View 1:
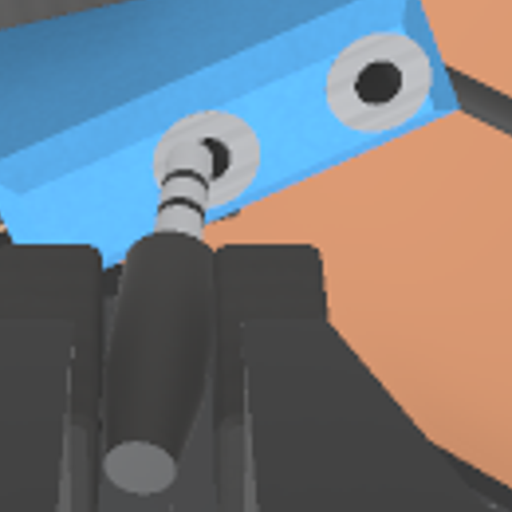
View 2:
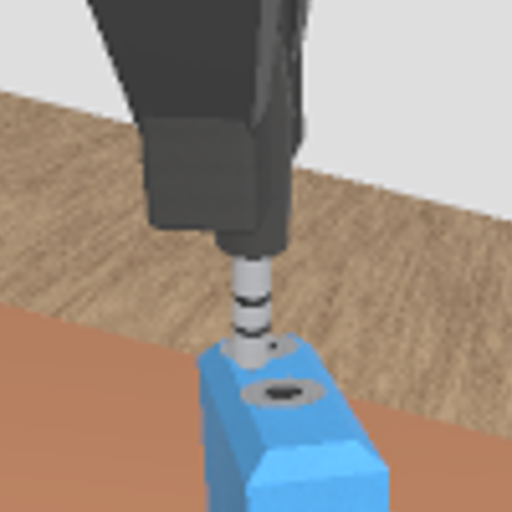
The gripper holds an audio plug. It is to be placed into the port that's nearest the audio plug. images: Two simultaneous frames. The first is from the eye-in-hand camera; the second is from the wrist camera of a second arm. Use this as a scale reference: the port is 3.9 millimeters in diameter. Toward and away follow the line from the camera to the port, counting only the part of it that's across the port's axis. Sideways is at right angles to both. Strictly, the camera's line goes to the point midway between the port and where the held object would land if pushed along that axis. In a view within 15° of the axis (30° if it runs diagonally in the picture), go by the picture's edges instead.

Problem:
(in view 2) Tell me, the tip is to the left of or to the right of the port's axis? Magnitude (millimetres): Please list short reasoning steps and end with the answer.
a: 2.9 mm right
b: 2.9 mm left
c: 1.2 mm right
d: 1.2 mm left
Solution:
Tip at (251, 362), port at (282, 392)
Gap along the axis ≈ 3.8 mm
Pushed straight in, it lands at (253, 399)
Its miss has a component of 29.8 px left
Scale that way ≈ 10.18 px/mm
Offset = 29.8 / 10.18 = 2.9 mm
=> b

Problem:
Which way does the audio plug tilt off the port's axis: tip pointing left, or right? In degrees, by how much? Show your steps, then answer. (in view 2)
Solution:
Tip at (251, 362)
10 mm back along its center line: (252, 276)
If it were straight, that would be at (246, 263)
The difference has a component of 5.6 px right
At about 10.65 px/mm, that's 5.6 / 10.65 = 0.5 mm
Its tail end leans asin(0.5 / 10) = 3° that way, so its tip points left
=> left, 3 degrees

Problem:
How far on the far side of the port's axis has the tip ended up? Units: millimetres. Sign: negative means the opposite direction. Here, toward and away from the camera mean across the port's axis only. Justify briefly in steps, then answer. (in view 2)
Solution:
View 2: tip at (251, 362), port at (282, 392)
View 1: tip at (190, 156), port at (206, 160)
Let g be the gap along the axis, d the offset away from view 2's camera, and s the offset to the right in view 2
s ≈ -2.9 mm
In view 2 it looks 3.0 mm out along the axis: 0.94 g + 0.34 d = 3.0
In view 1 it looks -1.0 mm across the axis (right is positive): 0.99 d - 0.14 s = -1.0
Solving: g = 3.7 mm, d = -1.4 mm
=> -1.4

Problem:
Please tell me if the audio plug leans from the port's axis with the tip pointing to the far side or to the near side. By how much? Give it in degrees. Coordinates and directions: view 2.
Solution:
far side, 18 degrees
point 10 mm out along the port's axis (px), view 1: (234, 222)
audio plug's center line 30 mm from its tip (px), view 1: (147, 423)
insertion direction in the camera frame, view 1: [-0.18, -0.41, 0.89]
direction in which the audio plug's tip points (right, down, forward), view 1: [0.10, -0.52, 0.85]
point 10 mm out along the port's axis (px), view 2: (278, 295)
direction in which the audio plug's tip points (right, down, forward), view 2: [-0.03, 0.80, 0.59]
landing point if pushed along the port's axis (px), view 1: (181, 133)

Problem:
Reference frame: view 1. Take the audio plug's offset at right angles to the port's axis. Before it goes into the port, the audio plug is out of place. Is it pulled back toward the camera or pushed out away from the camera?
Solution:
Pulled back

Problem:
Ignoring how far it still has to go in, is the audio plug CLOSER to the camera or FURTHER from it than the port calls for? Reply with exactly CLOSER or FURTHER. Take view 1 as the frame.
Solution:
CLOSER
